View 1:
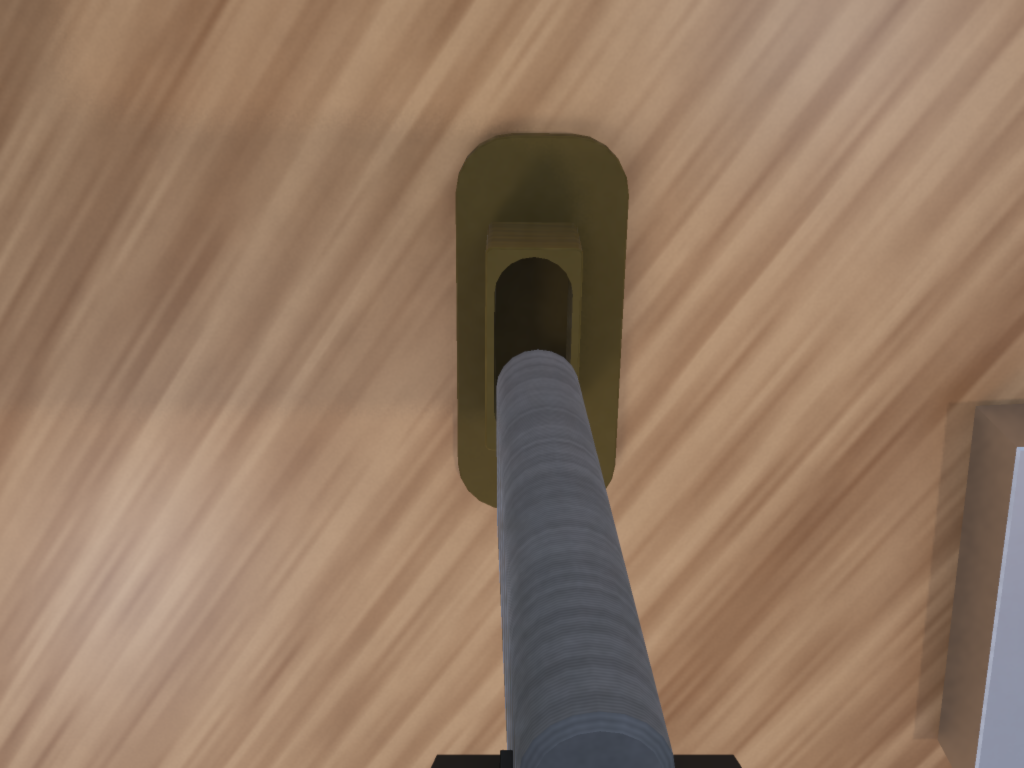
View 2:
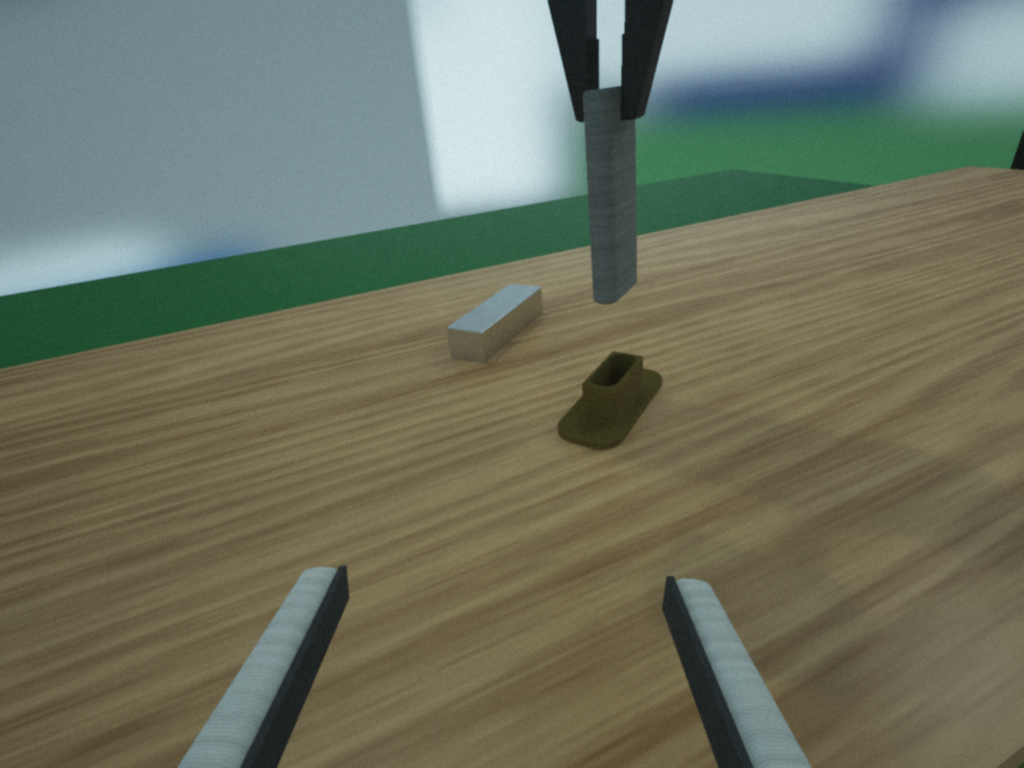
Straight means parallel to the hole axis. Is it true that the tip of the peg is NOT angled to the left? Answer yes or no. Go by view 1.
no
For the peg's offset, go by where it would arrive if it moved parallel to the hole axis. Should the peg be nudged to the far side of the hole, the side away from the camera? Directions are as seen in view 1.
No
